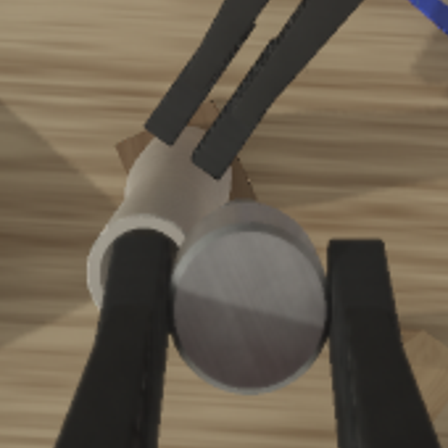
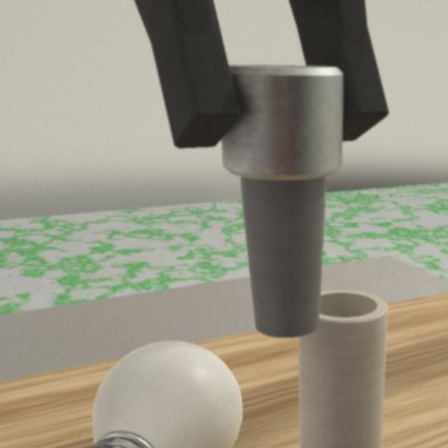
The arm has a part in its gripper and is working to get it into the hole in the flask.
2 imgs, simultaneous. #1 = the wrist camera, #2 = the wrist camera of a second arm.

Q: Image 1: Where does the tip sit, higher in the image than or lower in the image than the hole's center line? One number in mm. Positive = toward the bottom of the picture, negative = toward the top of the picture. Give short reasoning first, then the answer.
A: Tip at [243, 235], hole at [143, 272]
Gap along the axis ≈ 1.5 mm
Pushed straight in, it lands at [243, 233]
Its miss has a component of 39.2 px toward the top of the picture
Scale that way ≈ 6.01 px/mm
Offset = 39.2 / 6.01 = 6.5 mm
So: -6.5

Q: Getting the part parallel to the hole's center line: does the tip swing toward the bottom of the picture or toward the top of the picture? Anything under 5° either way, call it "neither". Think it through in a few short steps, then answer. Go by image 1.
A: Tip at [243, 235]
30 mm back along its center line: [247, 277]
If it were straight, that would be at [242, 282]
The difference has a component of 5.0 px toward the top of the picture
At about 7.4 px/mm, that's 5.0 / 7.4 = 0.7 mm
Its back end leans asin(0.7 / 30) = 1° that way, so its tip points toward the bottom of the picture
So: neither

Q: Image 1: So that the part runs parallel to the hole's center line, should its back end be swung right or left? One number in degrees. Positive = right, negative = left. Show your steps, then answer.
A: Tip at [243, 235]
30 mm back along its center line: [247, 277]
If it were straight, that would be at [242, 282]
The difference has a component of 5.1 px right
At about 7.17 px/mm, that's 5.1 / 7.17 = 0.7 mm
Its back end leans asin(0.7 / 30) = 1° that way, so its tip points left
So: -1

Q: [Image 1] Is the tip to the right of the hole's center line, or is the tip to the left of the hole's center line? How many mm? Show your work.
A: Tip at [243, 235], hole at [143, 272]
Gap along the axis ≈ 1.5 mm
Pushed straight in, it lands at [243, 233]
Its miss has a component of 100.1 px right
Scale that way ≈ 5.84 px/mm
Offset = 100.1 / 5.84 = 17.1 mm
So: 17.1 mm right
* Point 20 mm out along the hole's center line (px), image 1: [128, 306]
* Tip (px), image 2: [287, 324]
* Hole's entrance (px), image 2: [343, 304]
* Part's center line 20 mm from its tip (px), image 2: [284, 223]
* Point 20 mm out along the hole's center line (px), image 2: [344, 213]
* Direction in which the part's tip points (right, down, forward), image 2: [-0.02, 0.93, 0.37]
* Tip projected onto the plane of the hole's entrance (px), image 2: [287, 331]

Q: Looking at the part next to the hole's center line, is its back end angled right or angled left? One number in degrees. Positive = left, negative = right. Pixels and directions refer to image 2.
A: 0

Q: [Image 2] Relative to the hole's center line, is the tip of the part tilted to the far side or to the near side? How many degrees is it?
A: 2° to the far side

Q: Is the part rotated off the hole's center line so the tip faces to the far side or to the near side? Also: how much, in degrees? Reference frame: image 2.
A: 2° to the far side
